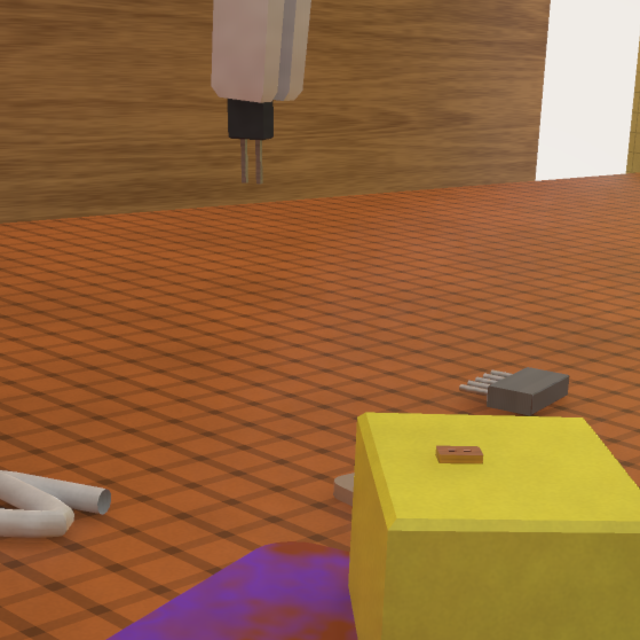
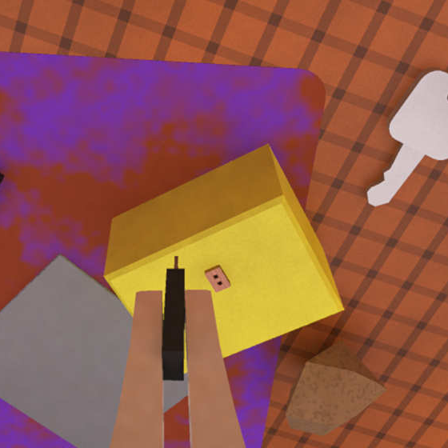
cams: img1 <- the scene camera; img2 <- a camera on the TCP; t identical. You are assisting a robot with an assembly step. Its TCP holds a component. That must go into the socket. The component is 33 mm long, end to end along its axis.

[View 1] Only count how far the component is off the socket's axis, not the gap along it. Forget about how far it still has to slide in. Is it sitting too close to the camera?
No
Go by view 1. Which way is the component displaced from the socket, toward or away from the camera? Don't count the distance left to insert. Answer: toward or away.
away
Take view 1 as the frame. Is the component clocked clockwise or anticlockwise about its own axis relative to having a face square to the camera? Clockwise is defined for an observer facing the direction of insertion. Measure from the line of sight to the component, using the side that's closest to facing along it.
Clockwise
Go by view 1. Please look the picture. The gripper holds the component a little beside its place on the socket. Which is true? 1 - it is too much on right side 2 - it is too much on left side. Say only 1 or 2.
2
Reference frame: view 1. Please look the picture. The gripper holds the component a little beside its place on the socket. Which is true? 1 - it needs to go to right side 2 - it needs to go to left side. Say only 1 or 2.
1
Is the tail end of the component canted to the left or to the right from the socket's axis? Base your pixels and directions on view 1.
Left
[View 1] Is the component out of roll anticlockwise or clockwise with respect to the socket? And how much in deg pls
27.2° clockwise
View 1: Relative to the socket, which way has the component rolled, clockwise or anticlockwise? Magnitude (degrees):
27.2° clockwise
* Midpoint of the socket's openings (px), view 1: (459, 450)
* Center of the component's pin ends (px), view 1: (252, 183)
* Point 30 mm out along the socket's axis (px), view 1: (472, 271)
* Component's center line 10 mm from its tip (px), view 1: (250, 118)
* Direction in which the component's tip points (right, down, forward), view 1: [-0.02, 0.96, 0.27]
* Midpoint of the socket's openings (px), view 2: (217, 280)
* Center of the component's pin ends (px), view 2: (176, 262)
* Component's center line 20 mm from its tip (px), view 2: (174, 320)
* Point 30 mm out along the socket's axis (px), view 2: (224, 351)
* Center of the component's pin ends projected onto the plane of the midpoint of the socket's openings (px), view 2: (175, 173)
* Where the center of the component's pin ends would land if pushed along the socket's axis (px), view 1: (244, 435)
